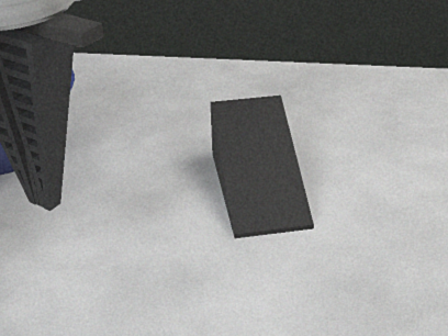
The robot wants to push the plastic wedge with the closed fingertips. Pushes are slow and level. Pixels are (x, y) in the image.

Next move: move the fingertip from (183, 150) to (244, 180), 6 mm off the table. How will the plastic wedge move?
It slides, and turns counterclockwise by about 10° (seen from above).
